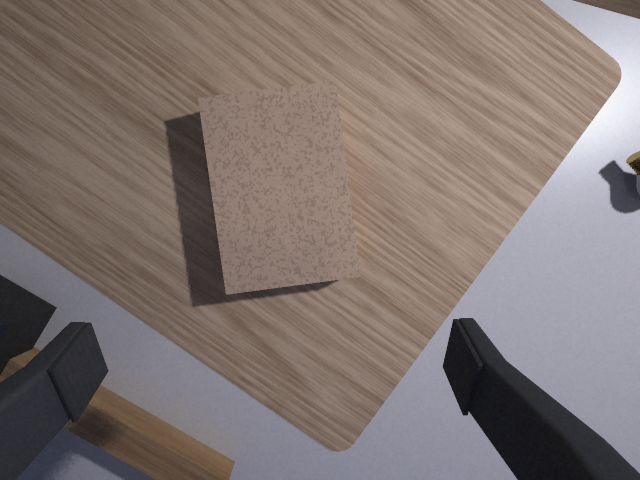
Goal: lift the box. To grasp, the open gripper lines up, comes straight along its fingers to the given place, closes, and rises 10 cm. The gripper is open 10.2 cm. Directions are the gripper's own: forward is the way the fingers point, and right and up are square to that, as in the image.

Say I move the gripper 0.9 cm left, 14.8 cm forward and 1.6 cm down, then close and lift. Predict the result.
It's held firmly, and lifts cleanly.
